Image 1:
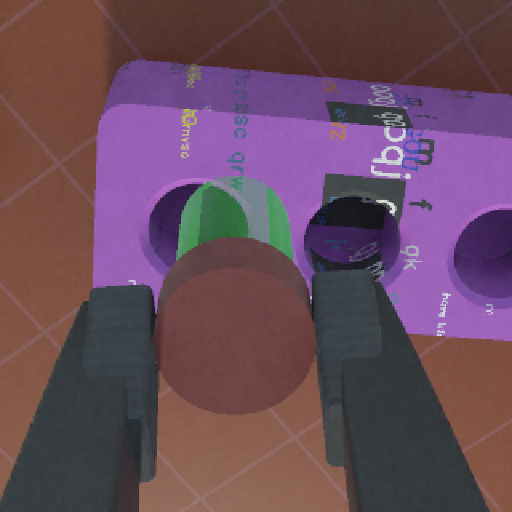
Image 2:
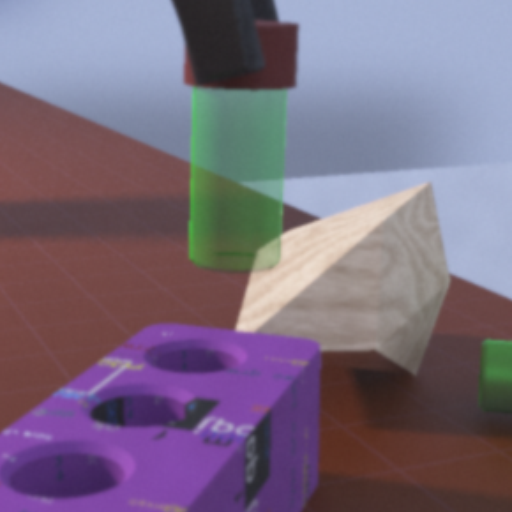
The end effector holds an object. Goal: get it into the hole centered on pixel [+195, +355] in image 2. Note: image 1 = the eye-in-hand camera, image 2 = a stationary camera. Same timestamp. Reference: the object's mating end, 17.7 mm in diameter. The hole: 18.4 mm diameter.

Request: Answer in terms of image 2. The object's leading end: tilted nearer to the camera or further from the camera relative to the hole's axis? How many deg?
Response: 0 degrees
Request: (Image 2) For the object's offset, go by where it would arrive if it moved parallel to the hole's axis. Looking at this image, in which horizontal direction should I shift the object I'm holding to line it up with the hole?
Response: To the left.
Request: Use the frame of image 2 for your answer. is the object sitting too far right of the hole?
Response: yes
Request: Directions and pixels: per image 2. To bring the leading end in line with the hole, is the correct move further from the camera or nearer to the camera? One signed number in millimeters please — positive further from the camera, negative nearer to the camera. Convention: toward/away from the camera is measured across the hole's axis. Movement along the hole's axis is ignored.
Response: 9.2
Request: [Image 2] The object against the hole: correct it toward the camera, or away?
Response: away
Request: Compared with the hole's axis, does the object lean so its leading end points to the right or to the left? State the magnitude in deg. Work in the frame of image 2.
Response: 2 degrees left
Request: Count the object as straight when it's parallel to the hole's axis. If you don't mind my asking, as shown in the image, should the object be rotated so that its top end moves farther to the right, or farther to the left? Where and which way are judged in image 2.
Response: Its top end should move 2° farther to the left.
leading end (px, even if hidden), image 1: [235, 225]
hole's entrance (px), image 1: [198, 233]
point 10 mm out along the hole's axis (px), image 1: [196, 254]
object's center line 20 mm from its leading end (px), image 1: [235, 270]
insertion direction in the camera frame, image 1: [-0.09, -0.44, 0.89]
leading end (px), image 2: [234, 262]
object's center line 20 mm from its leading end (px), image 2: [237, 161]
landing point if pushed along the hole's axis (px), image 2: [234, 370]
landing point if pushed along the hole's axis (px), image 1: [235, 181]
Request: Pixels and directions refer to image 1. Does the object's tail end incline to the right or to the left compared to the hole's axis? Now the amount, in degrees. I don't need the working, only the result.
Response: 0 degrees
